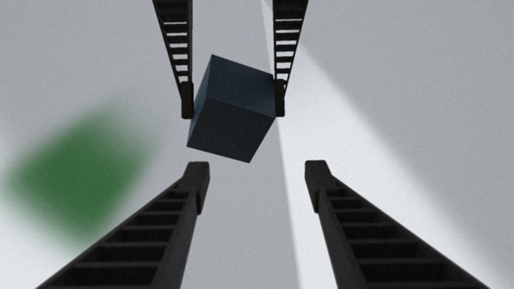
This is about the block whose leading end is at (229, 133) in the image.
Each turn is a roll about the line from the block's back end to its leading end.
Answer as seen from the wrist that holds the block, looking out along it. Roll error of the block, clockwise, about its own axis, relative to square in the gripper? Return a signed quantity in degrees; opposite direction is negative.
-23
